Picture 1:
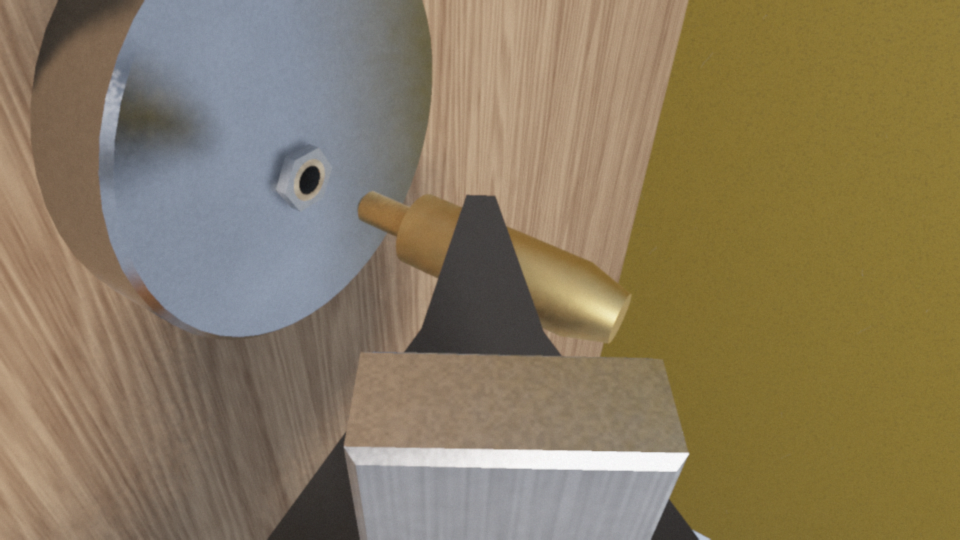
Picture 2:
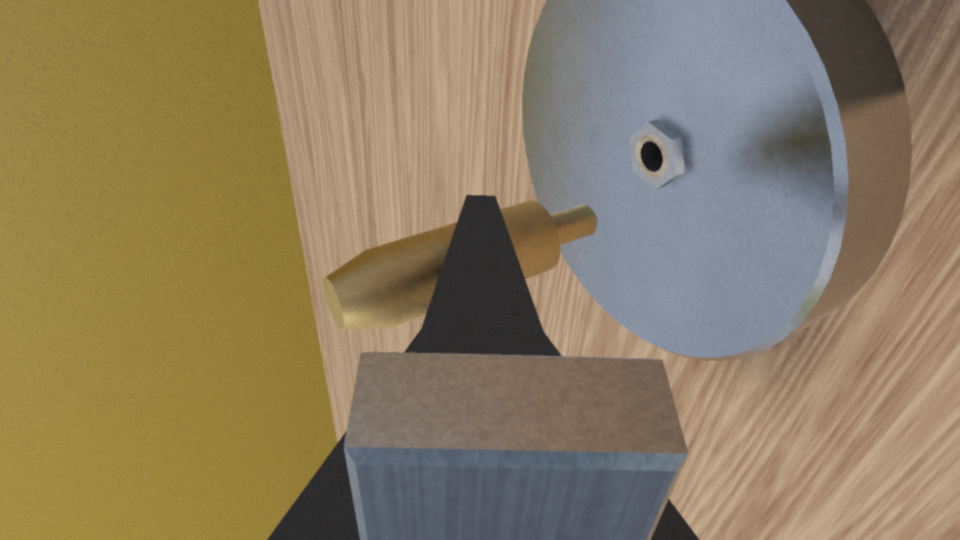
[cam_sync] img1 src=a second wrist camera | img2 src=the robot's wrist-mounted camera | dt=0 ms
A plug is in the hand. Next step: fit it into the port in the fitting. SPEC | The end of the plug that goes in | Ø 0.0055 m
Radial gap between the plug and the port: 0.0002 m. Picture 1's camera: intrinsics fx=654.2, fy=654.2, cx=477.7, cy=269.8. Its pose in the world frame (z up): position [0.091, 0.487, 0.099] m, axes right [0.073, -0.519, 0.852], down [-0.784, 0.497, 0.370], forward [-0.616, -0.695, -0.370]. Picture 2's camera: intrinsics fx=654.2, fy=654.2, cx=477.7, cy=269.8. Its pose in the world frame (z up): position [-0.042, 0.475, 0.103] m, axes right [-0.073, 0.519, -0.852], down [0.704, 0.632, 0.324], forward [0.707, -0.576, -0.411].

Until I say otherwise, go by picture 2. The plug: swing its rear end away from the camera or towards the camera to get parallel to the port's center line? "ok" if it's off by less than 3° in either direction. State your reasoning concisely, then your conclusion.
Tip at [590, 218]
30 mm back along its center line: [436, 269]
If it were straight, that would be at [437, 275]
The difference has a component of 1.1 px towards the camera
At about 2.33 px/mm, that's 1.1 / 2.33 = 0.5 mm
Its rear end leans asin(0.5 / 30) = 1° that way, so its tip points away from the camera
Answer: ok
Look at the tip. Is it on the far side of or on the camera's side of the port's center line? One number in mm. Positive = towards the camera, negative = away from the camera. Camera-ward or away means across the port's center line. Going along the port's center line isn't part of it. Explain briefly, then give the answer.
Picture 2: tip at [590, 218], port at [651, 156]
Picture 1: tip at [364, 204], port at [309, 180]
Let g be the gap along the axis, d the offset away from picture 2's camera, and s the offset downward in picture 2
s ≈ 6.7 mm
In picture 2 it looks 12.7 mm out along the axis: 0.75 g + 0.66 d - 0.02 s = 12.7
In picture 1 it looks 0.2 mm across the axis (down is positive): -1.0 d - 0.04 s = 0.2
Solving: g = 17.5 mm, d = -0.5 mm
Answer: 0.5
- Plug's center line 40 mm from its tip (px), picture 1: [578, 300]
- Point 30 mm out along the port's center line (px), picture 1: [441, 235]
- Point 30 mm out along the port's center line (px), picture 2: [516, 202]
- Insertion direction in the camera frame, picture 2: [0.85, -0.32, 0.41]
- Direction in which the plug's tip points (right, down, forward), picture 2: [0.86, -0.29, 0.43]
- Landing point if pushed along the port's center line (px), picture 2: [665, 190]
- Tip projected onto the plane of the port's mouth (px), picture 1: [286, 172]
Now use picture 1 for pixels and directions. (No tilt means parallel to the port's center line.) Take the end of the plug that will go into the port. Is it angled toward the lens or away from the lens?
Toward the lens
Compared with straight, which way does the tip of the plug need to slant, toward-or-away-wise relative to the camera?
Away from the camera
